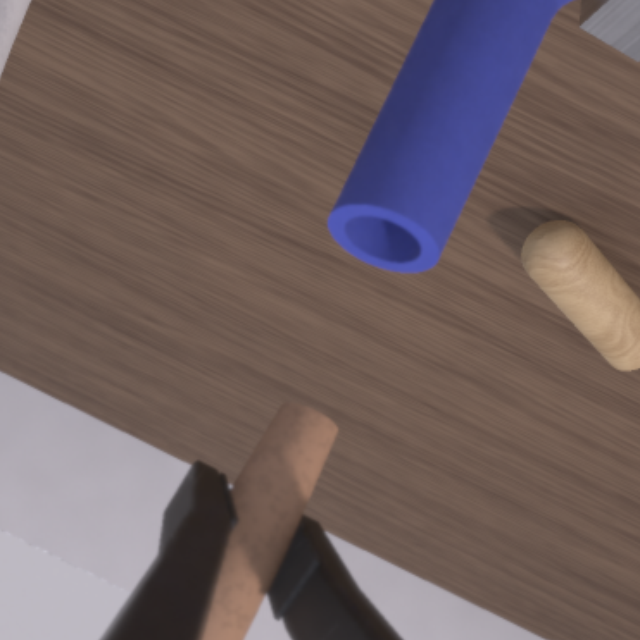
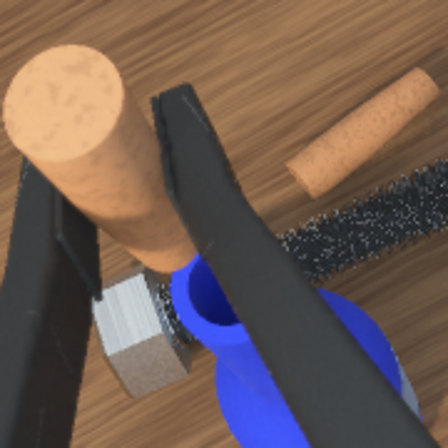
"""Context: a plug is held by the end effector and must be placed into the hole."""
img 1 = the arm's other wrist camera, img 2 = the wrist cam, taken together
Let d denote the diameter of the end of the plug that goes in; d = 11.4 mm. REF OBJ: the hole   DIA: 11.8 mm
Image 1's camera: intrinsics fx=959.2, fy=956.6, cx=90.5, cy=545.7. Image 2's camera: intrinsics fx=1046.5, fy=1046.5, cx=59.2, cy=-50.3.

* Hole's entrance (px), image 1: [382, 240]
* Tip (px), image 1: [309, 418]
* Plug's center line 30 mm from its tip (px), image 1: [213, 604]
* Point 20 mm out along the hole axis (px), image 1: [325, 359]
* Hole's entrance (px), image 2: [226, 285]
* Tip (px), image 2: [167, 237]
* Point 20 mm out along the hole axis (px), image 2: [189, 241]
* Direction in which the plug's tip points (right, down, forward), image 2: [0.33, 0.53, 0.78]
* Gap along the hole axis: 29.7 mm
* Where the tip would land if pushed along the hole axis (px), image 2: [225, 303]
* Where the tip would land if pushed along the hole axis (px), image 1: [395, 237]

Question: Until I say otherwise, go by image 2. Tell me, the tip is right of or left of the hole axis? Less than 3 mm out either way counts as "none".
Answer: none

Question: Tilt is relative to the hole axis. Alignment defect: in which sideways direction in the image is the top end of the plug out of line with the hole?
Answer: Right

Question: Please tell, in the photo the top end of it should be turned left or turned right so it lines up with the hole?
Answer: left

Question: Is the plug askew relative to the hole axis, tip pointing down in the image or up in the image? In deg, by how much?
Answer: Up, 1°

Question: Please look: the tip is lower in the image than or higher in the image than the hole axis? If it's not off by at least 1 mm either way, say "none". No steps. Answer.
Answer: Lower
